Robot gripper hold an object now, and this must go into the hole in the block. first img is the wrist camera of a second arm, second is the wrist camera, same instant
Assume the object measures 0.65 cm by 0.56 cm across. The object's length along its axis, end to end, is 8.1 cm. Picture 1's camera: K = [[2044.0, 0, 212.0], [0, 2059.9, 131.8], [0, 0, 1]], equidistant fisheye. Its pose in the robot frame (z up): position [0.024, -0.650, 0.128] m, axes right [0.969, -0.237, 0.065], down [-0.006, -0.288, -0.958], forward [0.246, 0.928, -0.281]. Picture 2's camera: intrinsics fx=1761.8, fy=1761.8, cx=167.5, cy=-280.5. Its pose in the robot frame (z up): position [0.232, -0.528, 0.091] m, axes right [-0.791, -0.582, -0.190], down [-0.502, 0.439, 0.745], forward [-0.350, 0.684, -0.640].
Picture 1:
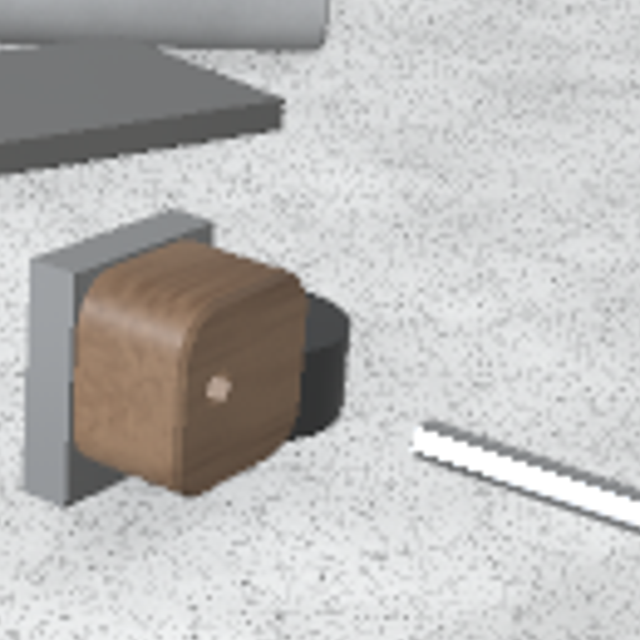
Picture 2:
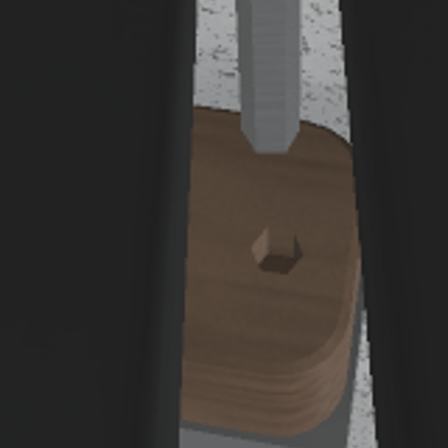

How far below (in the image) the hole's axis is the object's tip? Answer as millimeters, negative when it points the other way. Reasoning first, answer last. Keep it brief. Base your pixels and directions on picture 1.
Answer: Tip at [420, 437], hole at [218, 388]
Gap along the axis ≈ 38.7 mm
Pushed straight in, it lands at [219, 368]
Its miss has a component of 19.2 px toward the top of the picture
Scale that way ≈ 6.11 px/mm
Offset = 19.2 / 6.11 = 3.1 mm
Answer: -3.1

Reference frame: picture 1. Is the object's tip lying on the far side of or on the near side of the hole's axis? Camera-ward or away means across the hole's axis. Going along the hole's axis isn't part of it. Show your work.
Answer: Picture 1: tip at [420, 437], hole at [218, 388]
Picture 2: tip at [270, 130], hole at [277, 250]
Let g be the gap along the axis, d the offset away from picture 1's camera, and s the offset downward in picture 1
s ≈ -3.1 mm
In picture 1 it looks 32.0 mm out along the axis: 0.85 g + 0.53 d = 32.0
In picture 2 it looks -0.5 mm across the axis (right is positive): -0.8 d + 0.6 s = -0.5
Solving: g = 38.7 mm, d = -1.7 mm
Answer: near side

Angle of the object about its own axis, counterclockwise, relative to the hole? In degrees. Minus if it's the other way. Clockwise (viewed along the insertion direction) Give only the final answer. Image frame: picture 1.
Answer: 10
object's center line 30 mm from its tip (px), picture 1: [592, 496]
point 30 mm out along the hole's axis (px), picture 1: [371, 442]
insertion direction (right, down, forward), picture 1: [-0.80, -0.22, 0.56]
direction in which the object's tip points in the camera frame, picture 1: [-0.80, -0.22, 0.56]
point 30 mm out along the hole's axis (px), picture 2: [275, 139]
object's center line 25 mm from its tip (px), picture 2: [268, 10]
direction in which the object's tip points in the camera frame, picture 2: [0.05, 0.66, 0.75]
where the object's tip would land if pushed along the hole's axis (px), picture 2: [273, 277]
